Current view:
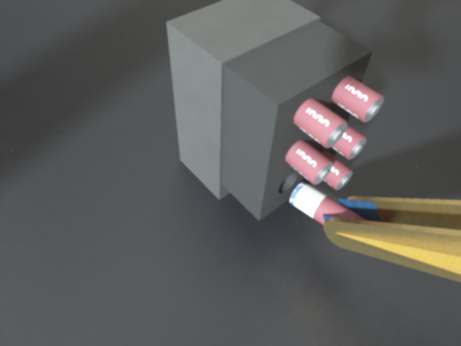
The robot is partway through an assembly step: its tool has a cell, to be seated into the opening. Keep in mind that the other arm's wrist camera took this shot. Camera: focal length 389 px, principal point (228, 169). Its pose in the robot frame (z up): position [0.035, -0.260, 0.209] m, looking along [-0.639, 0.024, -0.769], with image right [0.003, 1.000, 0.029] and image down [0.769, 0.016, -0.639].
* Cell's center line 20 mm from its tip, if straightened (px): (324, 215)
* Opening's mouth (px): (288, 183)
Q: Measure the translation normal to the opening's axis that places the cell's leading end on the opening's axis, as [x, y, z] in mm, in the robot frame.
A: [0.7, -0.8, 2.5]
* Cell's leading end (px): (297, 192)
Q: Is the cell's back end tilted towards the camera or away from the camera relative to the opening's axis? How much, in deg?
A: Away, 0.8°
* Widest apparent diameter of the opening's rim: 26 px
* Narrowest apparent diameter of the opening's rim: 9 px
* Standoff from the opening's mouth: 6.7 mm
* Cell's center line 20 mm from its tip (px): (327, 211)
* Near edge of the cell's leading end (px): (294, 189)
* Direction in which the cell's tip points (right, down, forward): [-0.73, -0.49, 0.47]
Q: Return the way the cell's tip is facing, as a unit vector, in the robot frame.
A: [-0.68, -0.73, -0.07]
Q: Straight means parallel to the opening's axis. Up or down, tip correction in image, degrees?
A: Up 8.1°
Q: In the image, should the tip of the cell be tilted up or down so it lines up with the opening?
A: up
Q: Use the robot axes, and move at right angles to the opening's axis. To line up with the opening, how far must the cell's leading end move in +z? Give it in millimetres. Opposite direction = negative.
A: 2.5
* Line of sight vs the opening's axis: 69.2°
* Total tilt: 8.2°
